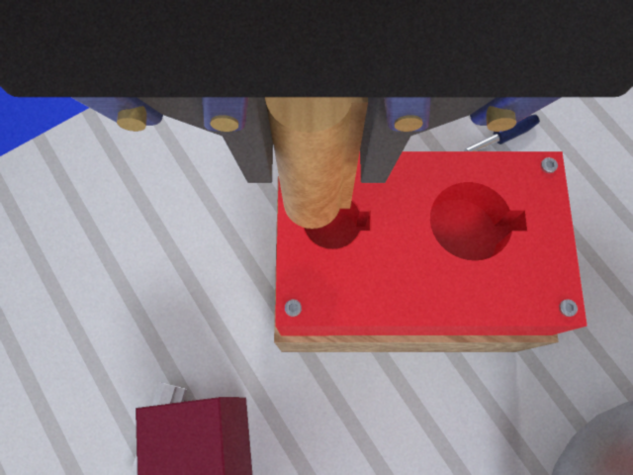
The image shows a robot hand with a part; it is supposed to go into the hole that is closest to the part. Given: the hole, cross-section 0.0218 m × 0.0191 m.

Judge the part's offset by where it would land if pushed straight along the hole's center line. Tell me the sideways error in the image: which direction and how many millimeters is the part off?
Left, 6.5 mm
